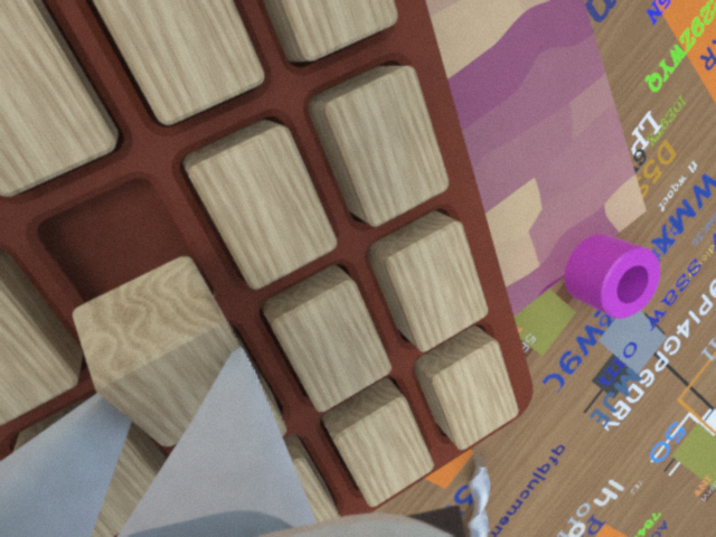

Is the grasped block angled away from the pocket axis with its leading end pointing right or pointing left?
left

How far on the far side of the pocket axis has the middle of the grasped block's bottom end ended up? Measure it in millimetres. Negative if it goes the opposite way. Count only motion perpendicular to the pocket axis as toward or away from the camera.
8.9

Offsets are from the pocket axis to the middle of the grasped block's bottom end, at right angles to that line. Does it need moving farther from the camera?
No.

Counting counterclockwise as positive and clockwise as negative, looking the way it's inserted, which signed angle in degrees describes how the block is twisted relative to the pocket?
-2.2°

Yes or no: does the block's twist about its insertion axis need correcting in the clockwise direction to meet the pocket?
No

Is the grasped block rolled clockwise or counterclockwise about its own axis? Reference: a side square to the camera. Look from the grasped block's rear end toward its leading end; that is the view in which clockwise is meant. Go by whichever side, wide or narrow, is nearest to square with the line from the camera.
counterclockwise

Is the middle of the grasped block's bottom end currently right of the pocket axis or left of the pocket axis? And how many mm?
right, 6.4 mm

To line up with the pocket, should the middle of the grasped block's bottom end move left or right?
left

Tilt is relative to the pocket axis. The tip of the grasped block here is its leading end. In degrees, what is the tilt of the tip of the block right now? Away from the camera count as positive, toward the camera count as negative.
-25.3°

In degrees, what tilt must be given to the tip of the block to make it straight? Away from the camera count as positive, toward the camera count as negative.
+25.3°

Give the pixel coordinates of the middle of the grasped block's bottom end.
(161, 322)

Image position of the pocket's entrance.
(132, 268)

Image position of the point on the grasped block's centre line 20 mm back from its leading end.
(188, 384)

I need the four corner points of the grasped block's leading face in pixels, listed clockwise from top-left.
(73, 309), (184, 254), (229, 331), (142, 378)

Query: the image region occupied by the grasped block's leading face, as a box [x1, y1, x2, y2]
[73, 254, 229, 378]

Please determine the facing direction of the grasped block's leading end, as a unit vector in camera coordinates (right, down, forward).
[-0.51, -0.66, 0.54]

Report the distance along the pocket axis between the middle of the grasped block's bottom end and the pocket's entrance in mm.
16.2 mm

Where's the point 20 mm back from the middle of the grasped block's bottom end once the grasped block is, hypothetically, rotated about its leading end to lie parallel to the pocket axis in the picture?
(165, 359)

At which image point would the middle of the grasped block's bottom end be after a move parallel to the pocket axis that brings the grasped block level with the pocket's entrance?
(159, 298)
